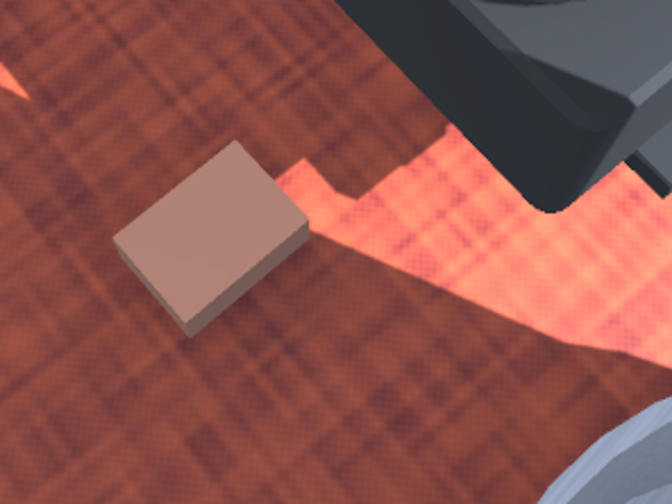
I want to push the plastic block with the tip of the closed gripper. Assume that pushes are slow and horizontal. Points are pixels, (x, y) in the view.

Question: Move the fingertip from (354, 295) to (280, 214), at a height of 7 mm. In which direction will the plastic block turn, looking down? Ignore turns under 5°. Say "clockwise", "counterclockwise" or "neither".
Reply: counterclockwise
